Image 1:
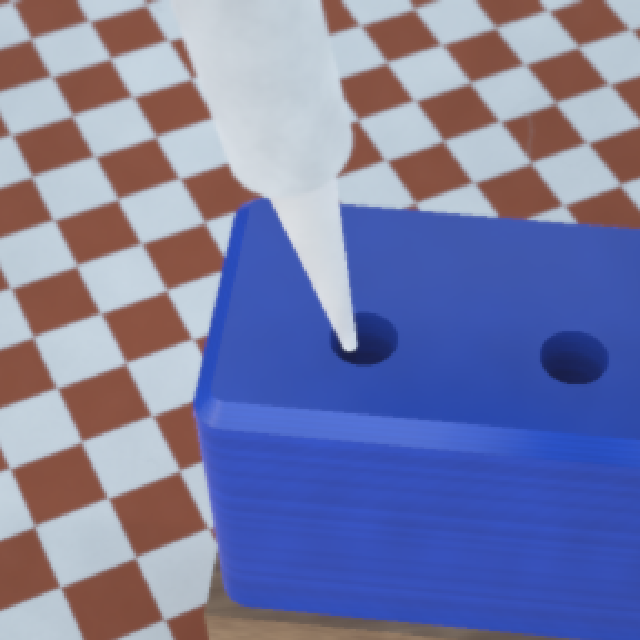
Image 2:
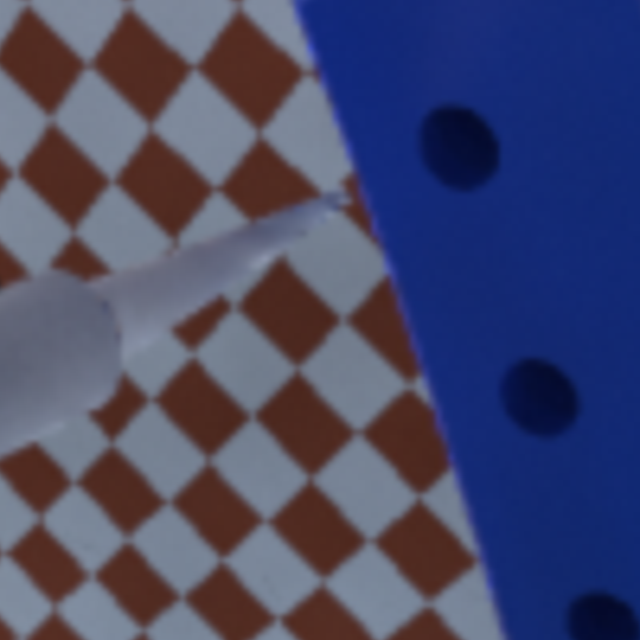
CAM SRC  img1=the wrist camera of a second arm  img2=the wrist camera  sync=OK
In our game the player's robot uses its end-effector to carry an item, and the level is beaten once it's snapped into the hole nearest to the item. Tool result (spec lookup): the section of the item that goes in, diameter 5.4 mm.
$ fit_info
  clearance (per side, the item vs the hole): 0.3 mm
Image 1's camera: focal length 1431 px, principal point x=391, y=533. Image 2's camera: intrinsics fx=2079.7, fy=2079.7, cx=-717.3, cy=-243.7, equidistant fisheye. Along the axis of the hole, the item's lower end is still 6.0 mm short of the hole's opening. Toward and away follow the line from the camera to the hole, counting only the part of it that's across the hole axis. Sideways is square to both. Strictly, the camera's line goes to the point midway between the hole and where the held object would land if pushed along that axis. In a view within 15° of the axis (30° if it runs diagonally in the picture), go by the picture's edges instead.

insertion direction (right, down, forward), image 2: [0.81, -0.29, 0.51]
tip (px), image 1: x=350, y=345
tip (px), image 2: x=342, y=196
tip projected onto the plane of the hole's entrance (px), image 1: x=350, y=390
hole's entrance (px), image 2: x=458, y=148
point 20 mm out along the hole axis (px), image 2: x=310, y=297
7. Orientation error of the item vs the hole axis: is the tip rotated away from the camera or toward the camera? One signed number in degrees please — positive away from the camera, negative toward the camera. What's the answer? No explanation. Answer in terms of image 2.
-3
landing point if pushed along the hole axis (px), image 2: x=384, y=156
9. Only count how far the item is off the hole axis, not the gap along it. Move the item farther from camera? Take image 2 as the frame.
No
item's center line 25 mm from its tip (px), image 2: x=69, y=339
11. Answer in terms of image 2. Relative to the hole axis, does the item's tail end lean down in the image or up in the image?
up
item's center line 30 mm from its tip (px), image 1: x=274, y=93
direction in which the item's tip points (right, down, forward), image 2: [0.91, -0.20, 0.37]
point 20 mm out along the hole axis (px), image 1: x=363, y=170
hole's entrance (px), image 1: x=363, y=338
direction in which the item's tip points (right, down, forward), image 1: [0.14, 0.42, 0.90]
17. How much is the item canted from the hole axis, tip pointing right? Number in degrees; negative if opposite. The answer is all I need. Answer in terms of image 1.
9
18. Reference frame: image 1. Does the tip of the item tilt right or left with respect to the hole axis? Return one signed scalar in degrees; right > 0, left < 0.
9
